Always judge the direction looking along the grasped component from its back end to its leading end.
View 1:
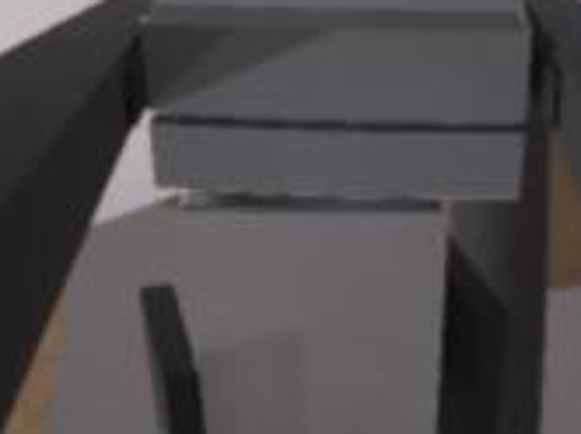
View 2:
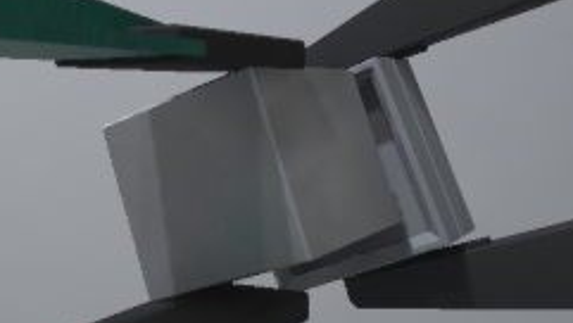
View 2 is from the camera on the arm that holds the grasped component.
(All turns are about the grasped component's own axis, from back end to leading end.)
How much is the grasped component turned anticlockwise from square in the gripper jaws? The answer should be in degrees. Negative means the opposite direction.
18
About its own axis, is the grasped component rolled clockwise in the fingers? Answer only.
No
